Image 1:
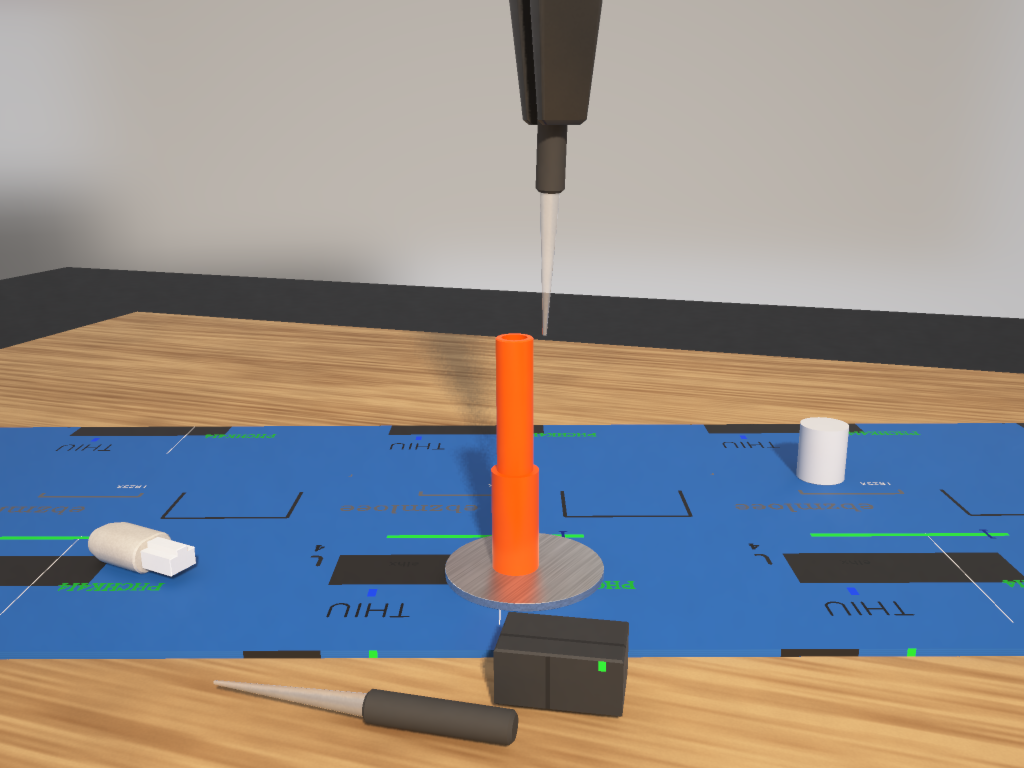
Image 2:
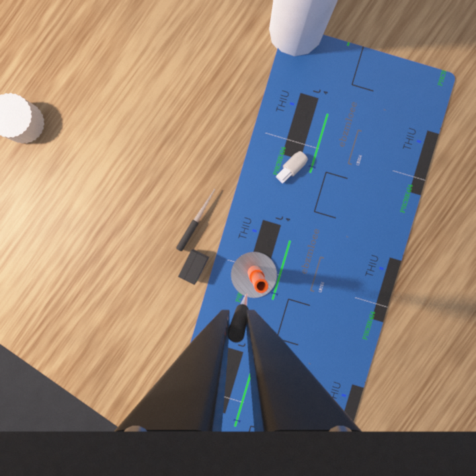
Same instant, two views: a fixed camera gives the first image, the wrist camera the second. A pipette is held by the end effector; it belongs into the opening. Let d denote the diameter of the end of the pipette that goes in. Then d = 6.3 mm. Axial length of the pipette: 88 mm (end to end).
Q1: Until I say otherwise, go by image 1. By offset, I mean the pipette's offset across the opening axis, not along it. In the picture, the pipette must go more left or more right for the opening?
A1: More left

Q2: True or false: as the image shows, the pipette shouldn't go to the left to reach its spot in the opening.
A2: False

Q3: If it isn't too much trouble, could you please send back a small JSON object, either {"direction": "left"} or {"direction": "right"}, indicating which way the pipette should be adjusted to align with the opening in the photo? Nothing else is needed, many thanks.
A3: {"direction": "left"}

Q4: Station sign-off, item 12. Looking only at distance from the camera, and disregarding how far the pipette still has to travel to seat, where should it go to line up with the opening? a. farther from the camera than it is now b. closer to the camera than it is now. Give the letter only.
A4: a

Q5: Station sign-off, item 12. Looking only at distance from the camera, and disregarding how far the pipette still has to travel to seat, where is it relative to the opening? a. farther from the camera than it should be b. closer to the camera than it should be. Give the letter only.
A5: b

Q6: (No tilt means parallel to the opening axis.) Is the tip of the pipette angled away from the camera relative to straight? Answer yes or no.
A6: yes

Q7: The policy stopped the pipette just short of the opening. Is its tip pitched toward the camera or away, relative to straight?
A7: Its tip is pitched away from the camera.

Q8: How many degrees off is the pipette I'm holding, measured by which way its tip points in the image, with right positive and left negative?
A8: -2°

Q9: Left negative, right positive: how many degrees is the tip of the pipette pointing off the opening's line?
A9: -2°
